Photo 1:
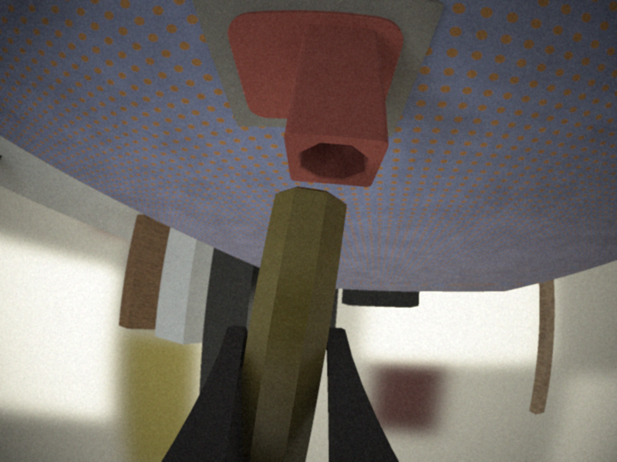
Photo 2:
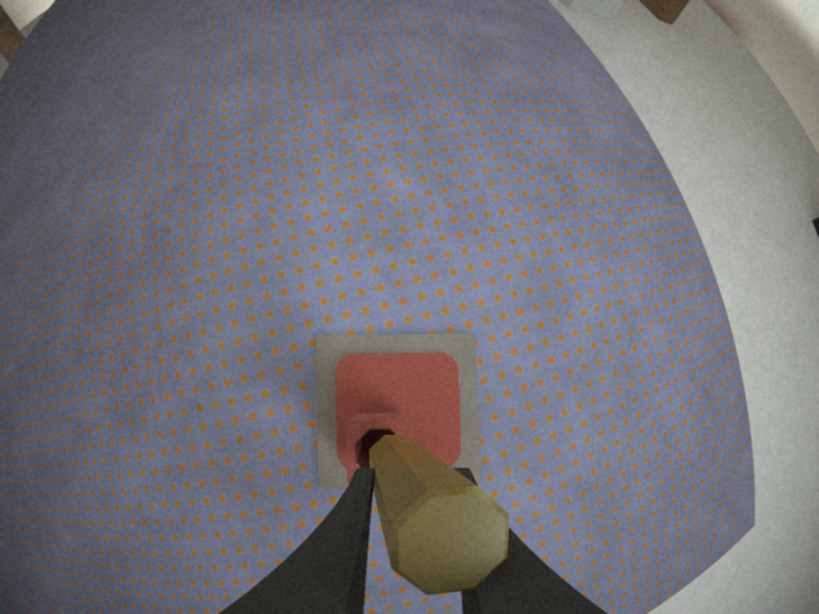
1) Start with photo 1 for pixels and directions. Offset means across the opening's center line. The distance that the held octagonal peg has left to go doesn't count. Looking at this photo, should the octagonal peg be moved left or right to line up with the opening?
It should be moved right.
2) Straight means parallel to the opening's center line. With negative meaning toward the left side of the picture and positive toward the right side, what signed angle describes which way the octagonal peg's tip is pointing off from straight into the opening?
+4°
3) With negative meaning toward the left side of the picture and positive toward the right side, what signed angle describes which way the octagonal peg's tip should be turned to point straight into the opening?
-4°
